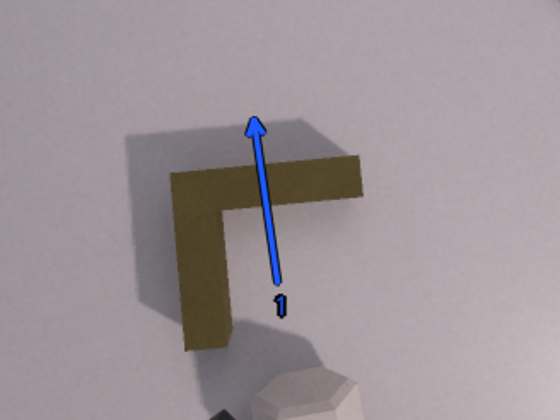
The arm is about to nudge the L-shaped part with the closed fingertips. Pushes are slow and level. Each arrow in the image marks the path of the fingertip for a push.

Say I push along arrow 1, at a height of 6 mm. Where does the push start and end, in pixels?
From [277, 282] to [253, 120]

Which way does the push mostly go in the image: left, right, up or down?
up

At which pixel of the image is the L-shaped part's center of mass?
[241, 221]

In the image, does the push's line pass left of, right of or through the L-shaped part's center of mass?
Right of it

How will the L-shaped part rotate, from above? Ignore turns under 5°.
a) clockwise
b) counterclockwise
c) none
b
